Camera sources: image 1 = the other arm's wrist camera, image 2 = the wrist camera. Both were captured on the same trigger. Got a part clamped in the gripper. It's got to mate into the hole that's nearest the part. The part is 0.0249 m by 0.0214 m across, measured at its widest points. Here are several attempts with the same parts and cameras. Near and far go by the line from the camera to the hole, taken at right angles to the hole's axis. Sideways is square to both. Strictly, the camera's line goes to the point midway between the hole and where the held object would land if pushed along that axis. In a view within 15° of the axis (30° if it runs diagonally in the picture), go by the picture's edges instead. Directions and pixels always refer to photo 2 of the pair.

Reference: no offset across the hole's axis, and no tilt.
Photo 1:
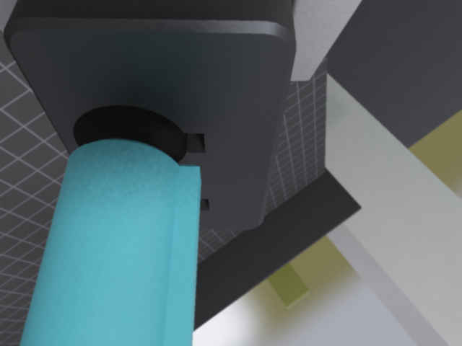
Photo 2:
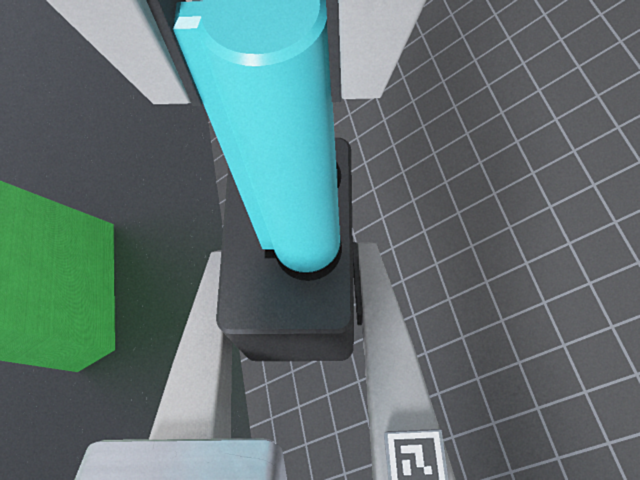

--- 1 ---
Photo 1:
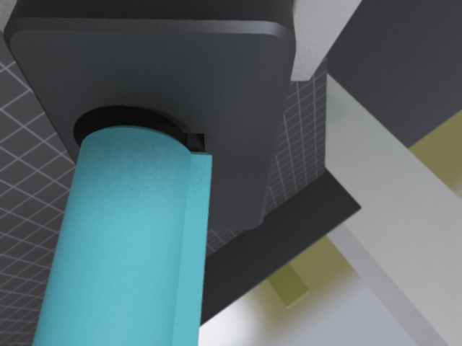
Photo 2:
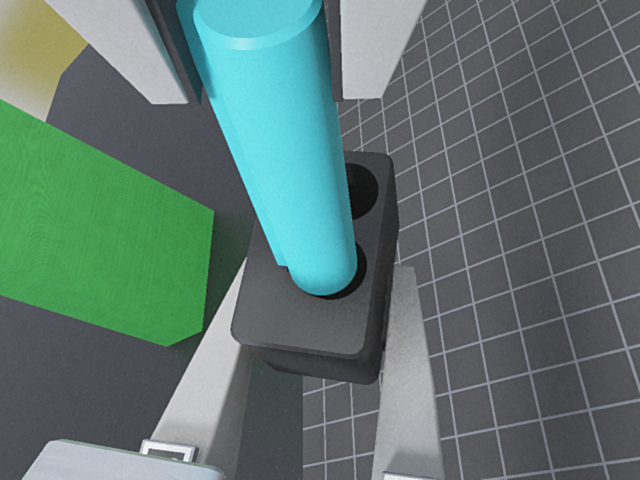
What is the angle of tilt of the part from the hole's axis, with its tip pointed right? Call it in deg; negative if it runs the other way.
-5

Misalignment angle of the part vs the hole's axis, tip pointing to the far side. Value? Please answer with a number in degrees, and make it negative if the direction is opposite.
-3
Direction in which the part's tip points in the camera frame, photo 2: [0.12, 0.47, 0.87]

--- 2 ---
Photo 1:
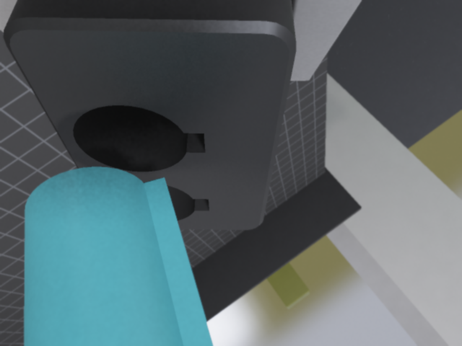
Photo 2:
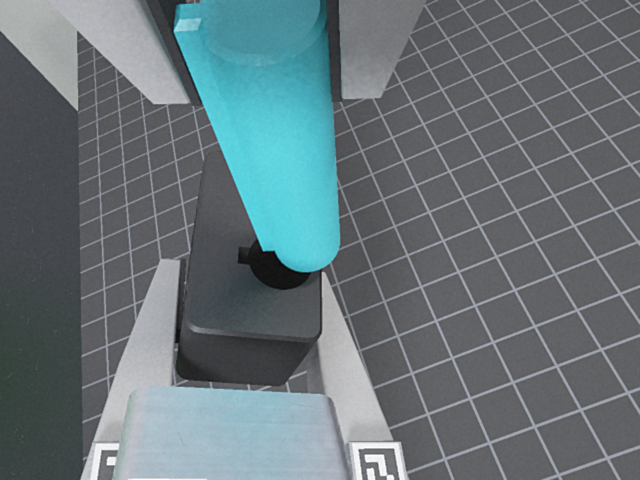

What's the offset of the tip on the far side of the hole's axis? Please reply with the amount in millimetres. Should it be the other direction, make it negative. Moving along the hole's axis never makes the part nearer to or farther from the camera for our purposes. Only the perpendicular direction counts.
2.1

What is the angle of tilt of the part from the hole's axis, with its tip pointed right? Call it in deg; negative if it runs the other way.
14

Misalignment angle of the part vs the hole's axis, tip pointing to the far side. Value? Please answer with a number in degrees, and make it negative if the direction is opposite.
15
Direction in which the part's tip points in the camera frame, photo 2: [0.05, 0.38, 0.92]
